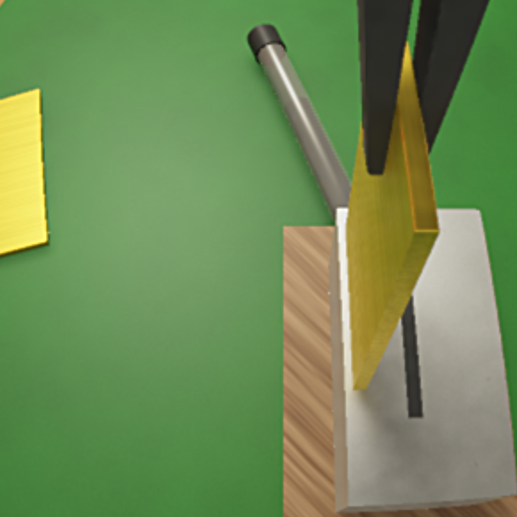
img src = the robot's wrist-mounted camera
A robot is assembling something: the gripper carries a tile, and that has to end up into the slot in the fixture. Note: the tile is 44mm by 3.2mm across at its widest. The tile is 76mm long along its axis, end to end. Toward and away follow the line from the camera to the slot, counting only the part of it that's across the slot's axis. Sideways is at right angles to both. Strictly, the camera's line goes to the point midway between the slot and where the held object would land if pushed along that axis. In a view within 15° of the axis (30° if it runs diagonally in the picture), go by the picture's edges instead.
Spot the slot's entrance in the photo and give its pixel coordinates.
(409, 330)
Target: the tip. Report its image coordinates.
(355, 304)
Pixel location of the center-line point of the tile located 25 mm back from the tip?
(366, 259)
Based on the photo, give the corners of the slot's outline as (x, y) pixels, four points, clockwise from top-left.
(394, 251), (408, 251), (423, 417), (408, 418)
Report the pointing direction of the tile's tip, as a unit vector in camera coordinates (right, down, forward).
[0.00, 0.47, 0.88]
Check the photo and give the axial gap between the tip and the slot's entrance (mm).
0.2 mm
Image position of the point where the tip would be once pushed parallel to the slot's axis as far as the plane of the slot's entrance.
(354, 304)
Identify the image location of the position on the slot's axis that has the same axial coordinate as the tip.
(409, 330)
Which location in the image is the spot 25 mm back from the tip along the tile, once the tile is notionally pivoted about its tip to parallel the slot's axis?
(368, 259)
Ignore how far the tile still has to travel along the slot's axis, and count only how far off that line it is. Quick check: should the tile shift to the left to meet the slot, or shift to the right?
It should shift to the right.
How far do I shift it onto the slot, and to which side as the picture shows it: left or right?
15.0 mm to the right
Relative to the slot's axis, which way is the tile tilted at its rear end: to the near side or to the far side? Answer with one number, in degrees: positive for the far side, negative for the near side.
0
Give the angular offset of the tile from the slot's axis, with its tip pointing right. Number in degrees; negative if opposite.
1
